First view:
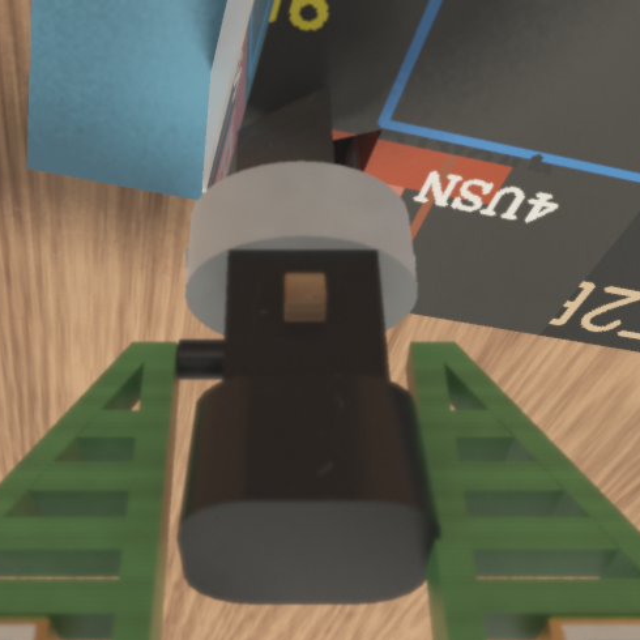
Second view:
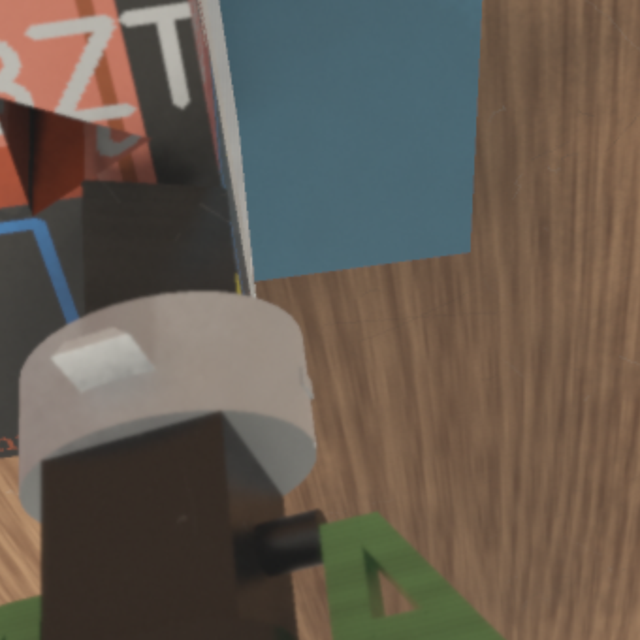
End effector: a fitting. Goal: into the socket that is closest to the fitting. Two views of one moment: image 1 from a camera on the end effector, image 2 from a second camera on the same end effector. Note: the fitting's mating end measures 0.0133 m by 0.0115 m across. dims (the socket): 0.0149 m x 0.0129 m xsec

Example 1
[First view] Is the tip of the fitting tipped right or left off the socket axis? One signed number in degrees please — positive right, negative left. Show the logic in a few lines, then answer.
Tip at (297, 127)
50 mm back along its center line: (305, 457)
If it were straight, that would be at (301, 466)
The difference has a component of 4.4 px right
At about 10.32 px/mm, that's 4.4 / 10.32 = 0.4 mm
Its back end leans asin(0.4 / 50) = 0° that way
Answer: 0

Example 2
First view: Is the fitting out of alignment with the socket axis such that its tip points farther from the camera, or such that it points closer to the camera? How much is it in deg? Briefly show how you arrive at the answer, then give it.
If it were straight, the fitting would be seen about 39° from end-on
It's seen about 37° from end-on
Its back end leans 39 - 37 = 2° closer to the camera, so its tip points farther from the camera
Answer: 2° farther

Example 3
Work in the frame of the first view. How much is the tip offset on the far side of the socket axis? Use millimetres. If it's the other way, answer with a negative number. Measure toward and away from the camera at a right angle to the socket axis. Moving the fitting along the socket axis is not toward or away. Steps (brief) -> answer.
The first view: tip at (297, 127), socket at (334, 164)
The second view: tip at (150, 211), socket at (58, 152)
Let g be the gap along the axis, d the offset away from the first view's camera, and s the offset to the right in the first view
s ≈ -4.9 mm
In the first view it looks -4.9 mm out along the axis: 0.67 g + 0.75 d + 0.02 s = -4.9
In the second view it looks 5.0 mm out along the axis: 0.68 g - 0.63 d + 0.38 s = 5.0
Solving: g = 2.3 mm, d = -8.4 mm
Answer: -8.4

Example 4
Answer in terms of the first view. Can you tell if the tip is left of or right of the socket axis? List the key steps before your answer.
Tip at (297, 127), socket at (334, 164)
Gap along the axis ≈ 2.2 mm
Pushed straight in, it lands at (297, 116)
Its miss has a component of 36.3 px left
Scale that way ≈ 7.47 px/mm
Offset = 36.3 / 7.47 = 4.9 mm
Answer: Left

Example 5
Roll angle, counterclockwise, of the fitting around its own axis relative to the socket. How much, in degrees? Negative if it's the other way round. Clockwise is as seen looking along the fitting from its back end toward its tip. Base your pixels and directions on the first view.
14
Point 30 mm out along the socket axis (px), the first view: (342, 337)
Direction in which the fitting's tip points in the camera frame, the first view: [0.00, -0.81, 0.59]
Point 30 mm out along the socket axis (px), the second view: (57, 422)
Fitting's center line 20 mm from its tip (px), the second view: (161, 386)
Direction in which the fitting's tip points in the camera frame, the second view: [-0.08, -0.87, 0.48]
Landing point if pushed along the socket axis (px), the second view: (149, 194)
